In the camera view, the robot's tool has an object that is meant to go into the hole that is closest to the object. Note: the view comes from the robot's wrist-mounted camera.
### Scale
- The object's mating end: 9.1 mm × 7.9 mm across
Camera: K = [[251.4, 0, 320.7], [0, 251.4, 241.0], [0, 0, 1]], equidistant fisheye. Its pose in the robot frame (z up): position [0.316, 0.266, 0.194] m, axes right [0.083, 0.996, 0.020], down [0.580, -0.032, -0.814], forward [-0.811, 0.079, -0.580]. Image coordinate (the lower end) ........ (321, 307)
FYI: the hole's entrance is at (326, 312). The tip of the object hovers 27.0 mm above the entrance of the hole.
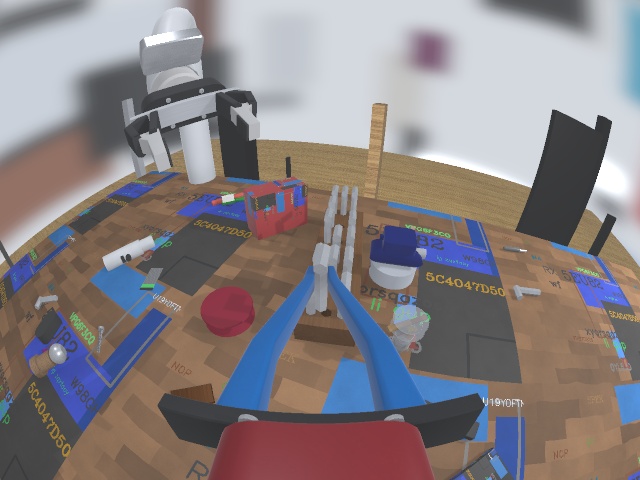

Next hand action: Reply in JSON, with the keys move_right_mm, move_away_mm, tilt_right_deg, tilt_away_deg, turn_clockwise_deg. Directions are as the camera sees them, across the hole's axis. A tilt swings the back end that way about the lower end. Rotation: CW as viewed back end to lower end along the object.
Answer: {"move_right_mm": 4.2, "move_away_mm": 16.7, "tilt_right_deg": 1, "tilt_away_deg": 2, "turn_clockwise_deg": 0}

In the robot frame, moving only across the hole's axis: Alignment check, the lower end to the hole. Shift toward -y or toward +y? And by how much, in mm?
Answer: 6 mm +y

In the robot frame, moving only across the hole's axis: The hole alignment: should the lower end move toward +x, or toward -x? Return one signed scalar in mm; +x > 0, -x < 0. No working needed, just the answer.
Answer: -16

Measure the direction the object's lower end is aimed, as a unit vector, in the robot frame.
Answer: [-0.03, 0.02, -1.00]

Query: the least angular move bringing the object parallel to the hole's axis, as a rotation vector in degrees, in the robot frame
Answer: [-1, -2, 0]

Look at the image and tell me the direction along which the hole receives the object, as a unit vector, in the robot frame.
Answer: [0.00, 0.00, -1.00]
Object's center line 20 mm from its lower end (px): (321, 289)
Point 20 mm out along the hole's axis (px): (327, 297)
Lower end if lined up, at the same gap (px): (327, 291)
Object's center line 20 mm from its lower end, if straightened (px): (321, 288)
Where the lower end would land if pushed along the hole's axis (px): (320, 328)
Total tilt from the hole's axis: 2 degrees
